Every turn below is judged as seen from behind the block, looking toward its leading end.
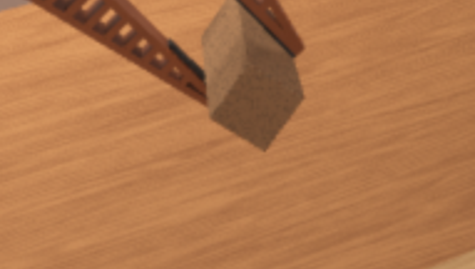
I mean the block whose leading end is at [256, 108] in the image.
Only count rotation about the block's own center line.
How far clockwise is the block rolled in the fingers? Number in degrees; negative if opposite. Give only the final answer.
12.9
